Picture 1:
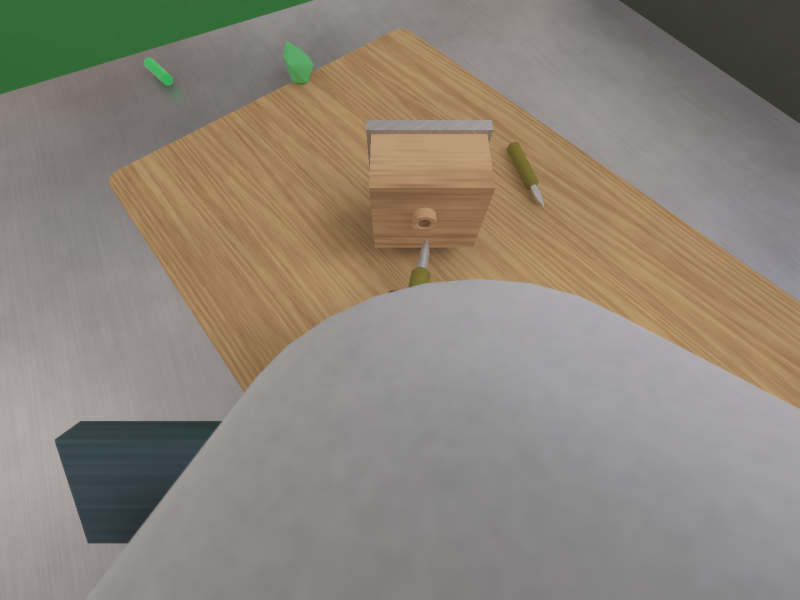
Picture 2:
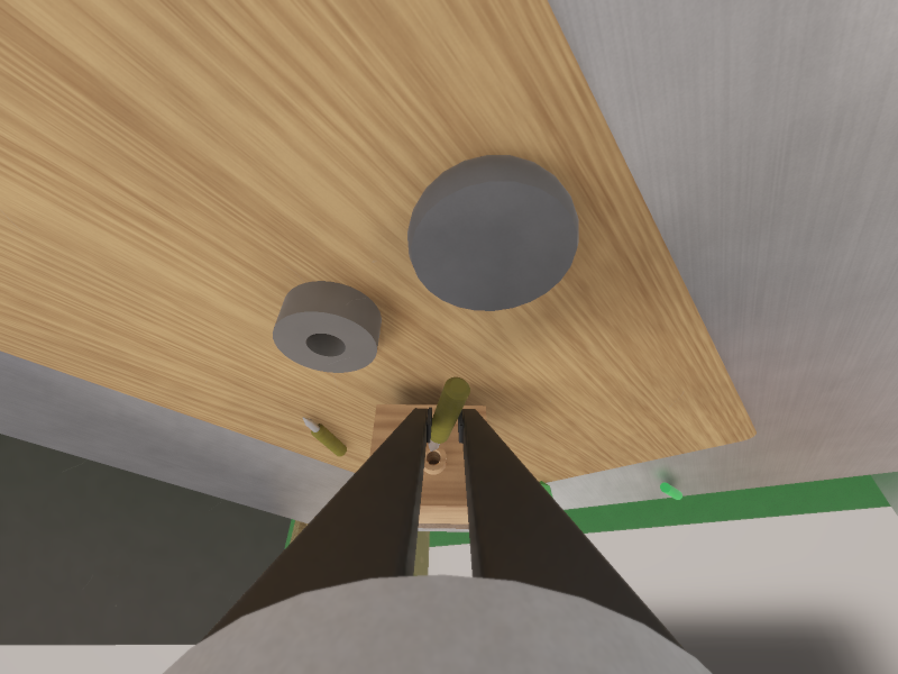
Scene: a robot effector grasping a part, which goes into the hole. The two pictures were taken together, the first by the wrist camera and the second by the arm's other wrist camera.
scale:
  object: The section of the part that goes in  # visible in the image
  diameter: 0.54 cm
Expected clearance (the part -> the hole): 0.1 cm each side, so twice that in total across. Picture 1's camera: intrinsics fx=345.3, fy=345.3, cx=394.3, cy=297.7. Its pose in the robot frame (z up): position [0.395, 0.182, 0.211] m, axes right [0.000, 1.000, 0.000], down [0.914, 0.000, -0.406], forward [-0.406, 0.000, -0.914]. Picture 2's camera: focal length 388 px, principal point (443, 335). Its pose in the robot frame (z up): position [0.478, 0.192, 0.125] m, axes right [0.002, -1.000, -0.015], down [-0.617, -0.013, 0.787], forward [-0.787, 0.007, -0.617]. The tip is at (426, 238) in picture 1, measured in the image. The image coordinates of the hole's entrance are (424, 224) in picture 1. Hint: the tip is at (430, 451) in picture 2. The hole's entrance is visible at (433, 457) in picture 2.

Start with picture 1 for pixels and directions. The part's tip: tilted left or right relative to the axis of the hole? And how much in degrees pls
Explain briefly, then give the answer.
Tip at (426, 238)
20 mm back along its center line: (421, 270)
If it were straight, that would be at (428, 271)
The difference has a component of 7.0 px left
At about 1.9 px/mm, that's 7.0 / 1.9 = 3.7 mm
Its tail end leans asin(3.7 / 20) = 11° that way, so its tip points right
=> 11 deg right

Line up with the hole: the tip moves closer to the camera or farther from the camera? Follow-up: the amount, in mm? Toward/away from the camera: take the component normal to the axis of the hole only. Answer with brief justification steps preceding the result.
Picture 1: tip at (426, 238), hole at (424, 224)
Picture 2: tip at (430, 451), hole at (433, 457)
Let g be the gap along the axis, d the offset away from picture 1's camera, and s the offset to the right in picture 1
s ≈ 1.1 mm
In picture 1 it looks 7.8 mm out along the axis: 0.81 g + 0.59 d = 7.8
In picture 2 it looks 3.2 mm out along the axis: 0.35 g + 0.94 d - 0.03 s = 3.2
Solving: g = 9.8 mm, d = -0.2 mm
=> 0.2 mm farther

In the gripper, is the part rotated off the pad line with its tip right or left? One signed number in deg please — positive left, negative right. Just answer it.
-11

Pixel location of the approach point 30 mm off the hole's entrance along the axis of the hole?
(426, 271)

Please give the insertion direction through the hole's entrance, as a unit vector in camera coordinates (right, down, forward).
[0.00, -0.91, 0.41]

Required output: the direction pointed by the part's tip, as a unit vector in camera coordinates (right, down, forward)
[0.18, -0.90, 0.39]

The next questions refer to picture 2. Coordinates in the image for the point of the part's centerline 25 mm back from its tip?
(439, 429)

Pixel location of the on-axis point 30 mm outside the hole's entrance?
(432, 433)

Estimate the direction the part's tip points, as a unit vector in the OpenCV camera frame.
[-0.19, 0.62, 0.77]

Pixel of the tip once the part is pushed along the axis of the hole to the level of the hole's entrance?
(431, 458)

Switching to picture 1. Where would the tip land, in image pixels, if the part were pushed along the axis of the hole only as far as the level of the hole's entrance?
(426, 224)

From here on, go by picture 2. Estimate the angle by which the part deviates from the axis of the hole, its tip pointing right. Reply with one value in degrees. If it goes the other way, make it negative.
-11

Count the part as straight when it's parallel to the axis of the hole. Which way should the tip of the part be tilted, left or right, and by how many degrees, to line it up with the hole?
Right, 11 degrees
